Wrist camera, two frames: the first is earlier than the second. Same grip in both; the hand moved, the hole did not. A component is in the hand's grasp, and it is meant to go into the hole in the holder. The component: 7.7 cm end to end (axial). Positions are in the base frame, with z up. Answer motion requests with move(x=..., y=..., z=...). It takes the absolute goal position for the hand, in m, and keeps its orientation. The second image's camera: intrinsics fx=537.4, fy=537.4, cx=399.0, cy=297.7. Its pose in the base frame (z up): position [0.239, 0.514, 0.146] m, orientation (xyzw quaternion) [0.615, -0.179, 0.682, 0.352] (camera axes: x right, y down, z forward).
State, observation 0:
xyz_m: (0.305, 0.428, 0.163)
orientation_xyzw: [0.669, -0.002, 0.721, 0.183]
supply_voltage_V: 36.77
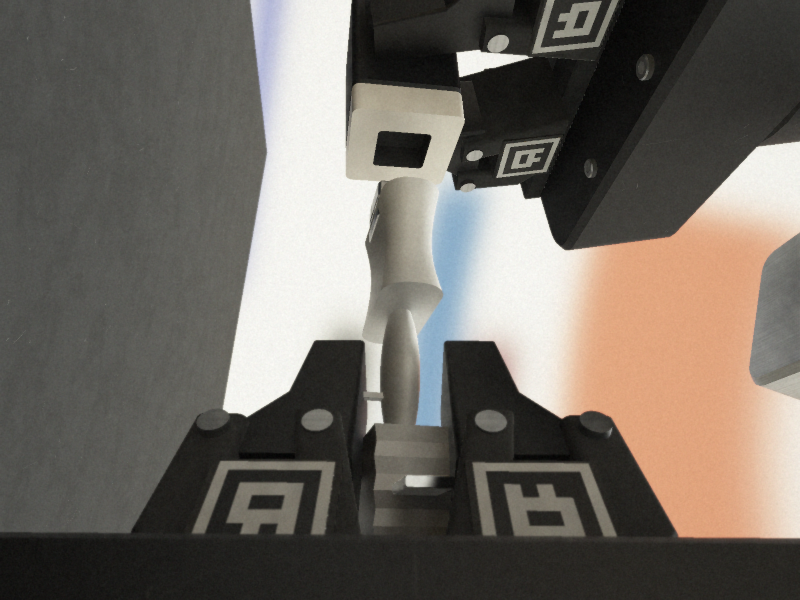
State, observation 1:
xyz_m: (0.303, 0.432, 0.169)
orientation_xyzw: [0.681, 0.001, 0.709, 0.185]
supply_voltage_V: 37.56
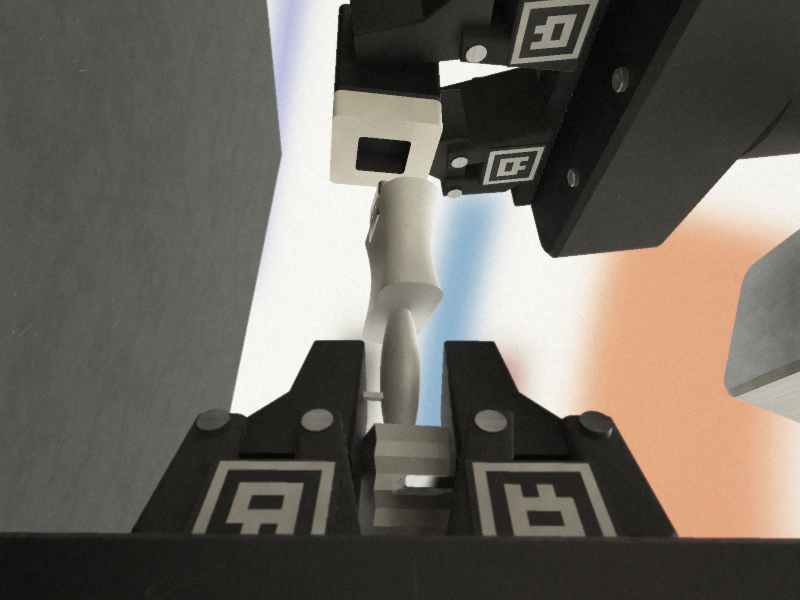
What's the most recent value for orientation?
[0.681, 0.001, 0.709, 0.185]
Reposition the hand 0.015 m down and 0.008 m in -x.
move(x=0.295, y=0.432, z=0.154)
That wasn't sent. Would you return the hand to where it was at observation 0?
move(x=0.305, y=0.428, z=0.163)
